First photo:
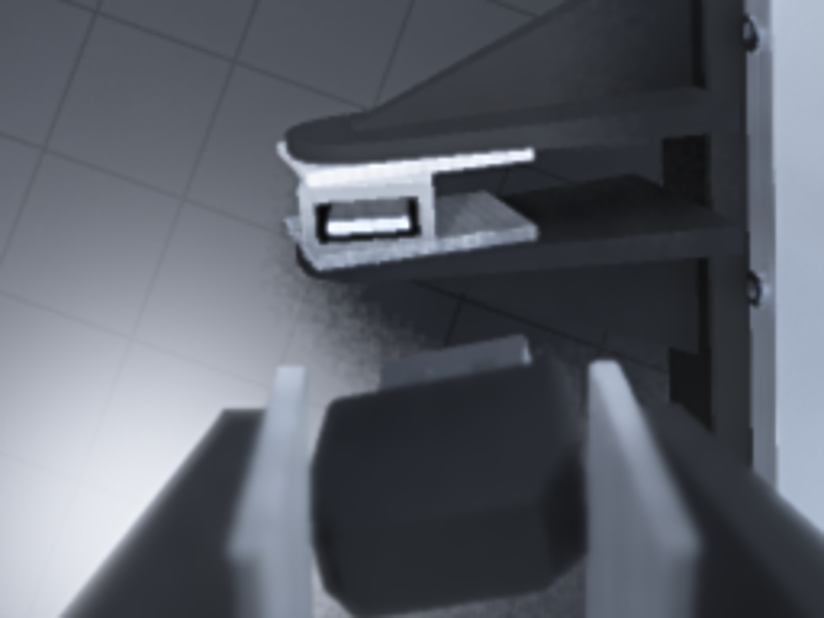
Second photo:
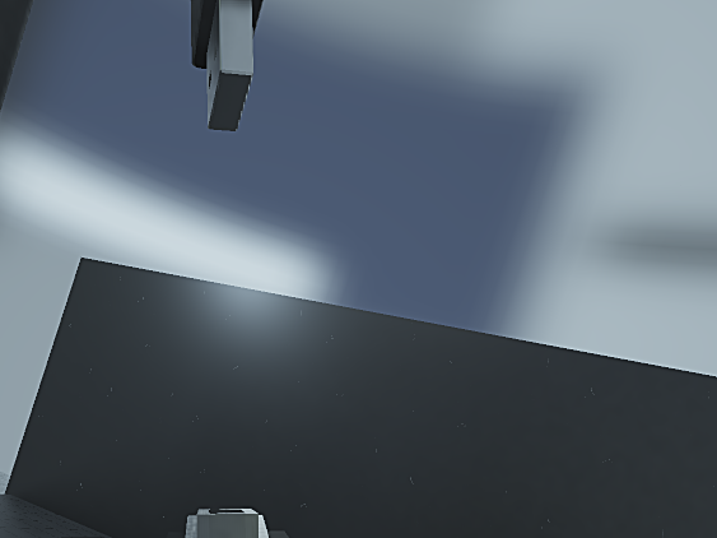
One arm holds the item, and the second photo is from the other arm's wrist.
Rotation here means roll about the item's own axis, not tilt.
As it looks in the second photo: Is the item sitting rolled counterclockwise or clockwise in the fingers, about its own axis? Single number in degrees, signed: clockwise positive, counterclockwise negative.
11.8
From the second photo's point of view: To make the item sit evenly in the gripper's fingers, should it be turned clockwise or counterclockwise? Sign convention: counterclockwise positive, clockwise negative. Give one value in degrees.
11.8
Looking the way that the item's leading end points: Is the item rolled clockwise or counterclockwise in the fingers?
Counterclockwise
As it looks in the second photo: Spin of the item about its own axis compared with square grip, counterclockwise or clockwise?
Clockwise
